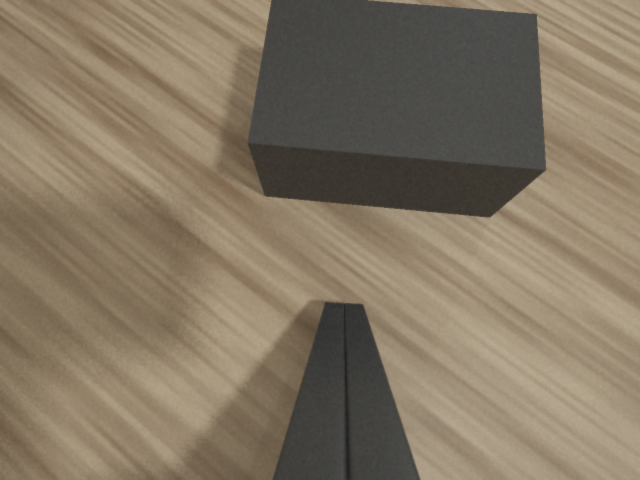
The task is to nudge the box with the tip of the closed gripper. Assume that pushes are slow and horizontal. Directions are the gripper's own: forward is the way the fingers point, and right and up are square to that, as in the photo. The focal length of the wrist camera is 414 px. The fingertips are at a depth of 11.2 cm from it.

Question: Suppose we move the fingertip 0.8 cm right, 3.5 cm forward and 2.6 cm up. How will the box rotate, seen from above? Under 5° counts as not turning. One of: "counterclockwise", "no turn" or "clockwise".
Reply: no turn

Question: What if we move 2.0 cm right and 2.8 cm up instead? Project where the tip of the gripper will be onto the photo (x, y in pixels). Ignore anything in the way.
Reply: [437, 235]
